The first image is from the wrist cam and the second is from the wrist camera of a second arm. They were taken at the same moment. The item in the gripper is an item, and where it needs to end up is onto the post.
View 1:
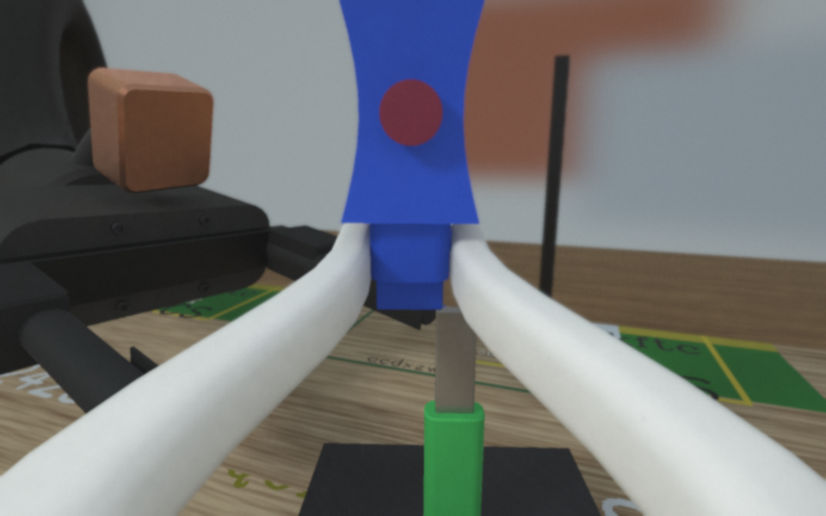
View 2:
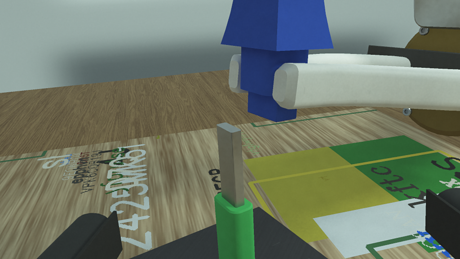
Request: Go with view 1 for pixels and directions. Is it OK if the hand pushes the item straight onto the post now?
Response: Not yet. Tilt the item's top 5.2° away from the camera, pivoting on its bottom. Twist it 2.1° clockwise, as seen from its top. Shift the item 12 mm right and 10 mm away from the camera. Then guide it straight on.

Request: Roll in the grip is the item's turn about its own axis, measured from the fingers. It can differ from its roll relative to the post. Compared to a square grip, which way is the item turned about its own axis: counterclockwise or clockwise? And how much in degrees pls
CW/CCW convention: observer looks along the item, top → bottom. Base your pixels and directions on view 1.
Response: 0.0°
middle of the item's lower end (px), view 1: (409, 302)
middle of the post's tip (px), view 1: (456, 309)
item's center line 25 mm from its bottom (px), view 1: (410, 201)
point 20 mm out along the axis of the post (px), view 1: (458, 236)
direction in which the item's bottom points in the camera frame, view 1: [-0.01, 0.95, 0.32]
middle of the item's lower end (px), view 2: (271, 115)
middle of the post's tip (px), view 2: (228, 127)
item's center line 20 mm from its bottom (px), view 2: (274, 55)
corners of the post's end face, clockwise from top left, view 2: (215, 124), (225, 122), (241, 130), (231, 133)
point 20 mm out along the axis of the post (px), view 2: (225, 71)
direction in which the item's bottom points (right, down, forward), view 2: [-0.01, 0.96, 0.29]
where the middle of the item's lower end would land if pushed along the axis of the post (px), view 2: (271, 130)
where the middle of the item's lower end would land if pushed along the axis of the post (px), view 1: (409, 323)

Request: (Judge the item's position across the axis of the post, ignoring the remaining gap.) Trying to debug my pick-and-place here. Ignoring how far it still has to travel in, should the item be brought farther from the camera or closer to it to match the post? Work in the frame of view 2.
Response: Farther

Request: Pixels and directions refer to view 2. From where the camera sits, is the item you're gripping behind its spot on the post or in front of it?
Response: In front

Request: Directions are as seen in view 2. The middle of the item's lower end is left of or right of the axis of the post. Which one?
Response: right

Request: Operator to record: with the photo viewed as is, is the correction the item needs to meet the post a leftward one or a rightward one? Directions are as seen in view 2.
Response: Leftward
